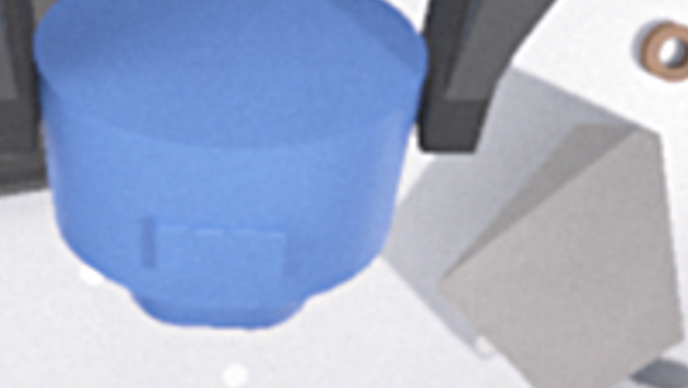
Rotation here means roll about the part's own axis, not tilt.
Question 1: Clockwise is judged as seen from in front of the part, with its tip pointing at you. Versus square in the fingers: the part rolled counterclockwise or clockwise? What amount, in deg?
Counterclockwise, 4°
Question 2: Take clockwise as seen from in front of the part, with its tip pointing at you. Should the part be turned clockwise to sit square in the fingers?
Yes
